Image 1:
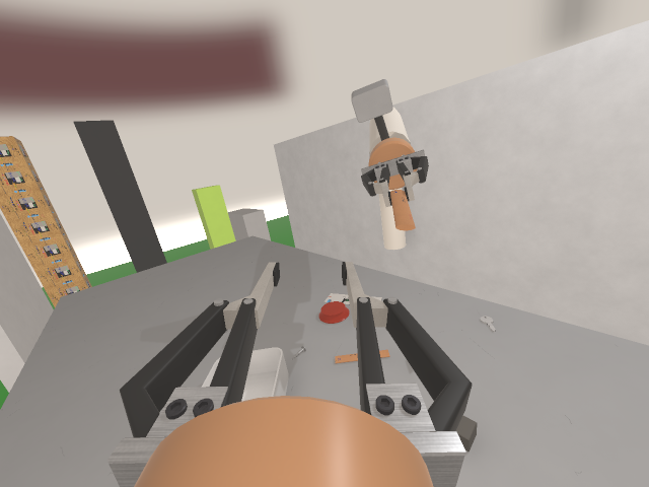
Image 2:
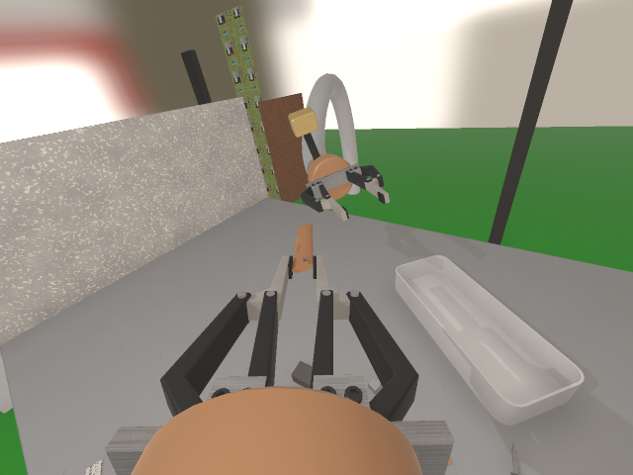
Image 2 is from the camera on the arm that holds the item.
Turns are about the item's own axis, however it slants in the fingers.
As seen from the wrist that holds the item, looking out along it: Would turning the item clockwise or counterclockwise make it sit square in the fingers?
clockwise
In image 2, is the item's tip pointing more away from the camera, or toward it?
away
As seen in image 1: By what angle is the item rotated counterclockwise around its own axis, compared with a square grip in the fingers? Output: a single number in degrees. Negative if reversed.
-16
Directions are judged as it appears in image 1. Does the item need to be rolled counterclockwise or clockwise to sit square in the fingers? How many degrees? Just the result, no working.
counterclockwise, 16 degrees
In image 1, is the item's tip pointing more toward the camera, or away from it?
toward
